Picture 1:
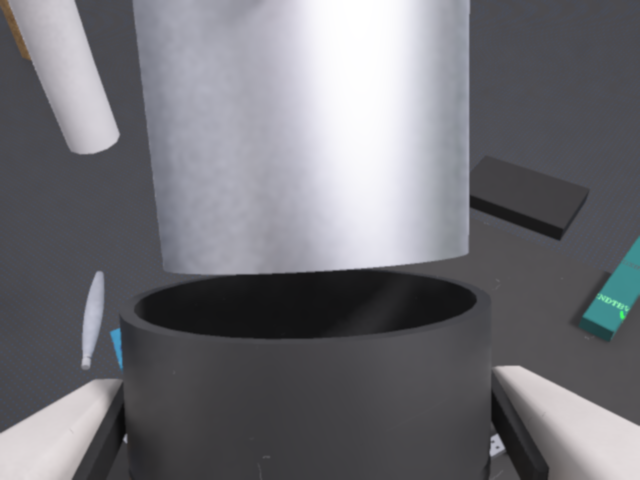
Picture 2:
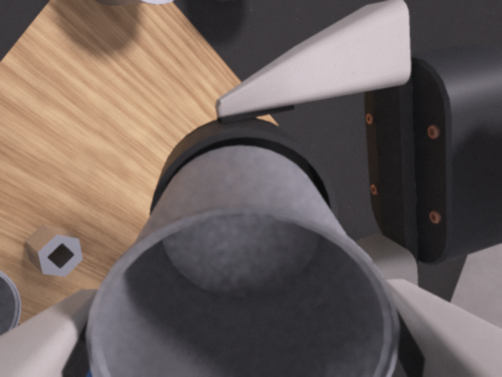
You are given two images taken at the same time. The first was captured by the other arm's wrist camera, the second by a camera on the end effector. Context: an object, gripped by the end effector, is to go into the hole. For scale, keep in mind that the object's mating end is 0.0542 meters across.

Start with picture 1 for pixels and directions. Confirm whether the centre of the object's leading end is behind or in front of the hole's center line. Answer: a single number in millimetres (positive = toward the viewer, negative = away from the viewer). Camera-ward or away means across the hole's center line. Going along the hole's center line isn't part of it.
-1.6

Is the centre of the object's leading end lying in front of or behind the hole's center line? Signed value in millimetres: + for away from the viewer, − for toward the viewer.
1.6

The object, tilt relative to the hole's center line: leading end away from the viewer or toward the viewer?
Toward

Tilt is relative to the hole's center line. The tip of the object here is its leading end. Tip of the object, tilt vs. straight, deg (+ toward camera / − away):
4°

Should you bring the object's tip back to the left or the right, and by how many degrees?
The left, 2°

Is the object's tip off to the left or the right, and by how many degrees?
The right, 2°

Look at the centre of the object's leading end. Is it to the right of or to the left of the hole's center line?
Right

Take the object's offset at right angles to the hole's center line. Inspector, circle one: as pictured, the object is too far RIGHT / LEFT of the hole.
Right
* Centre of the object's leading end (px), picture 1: [316, 258]
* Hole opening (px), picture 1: [306, 294]
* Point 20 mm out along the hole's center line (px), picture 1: [303, 184]
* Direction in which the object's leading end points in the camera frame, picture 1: [0.06, 1.00, 0.03]
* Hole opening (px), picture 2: [245, 223]
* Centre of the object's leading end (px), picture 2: [241, 226]
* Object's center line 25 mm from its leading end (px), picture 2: [242, 264]
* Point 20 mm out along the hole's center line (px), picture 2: [250, 249]
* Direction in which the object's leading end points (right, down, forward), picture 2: [-0.03, -0.34, 0.94]
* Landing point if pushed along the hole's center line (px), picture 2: [239, 219]
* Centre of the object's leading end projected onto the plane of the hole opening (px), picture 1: [317, 292]

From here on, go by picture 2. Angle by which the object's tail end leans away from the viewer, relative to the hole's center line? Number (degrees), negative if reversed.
2

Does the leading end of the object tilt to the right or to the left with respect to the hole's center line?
Right
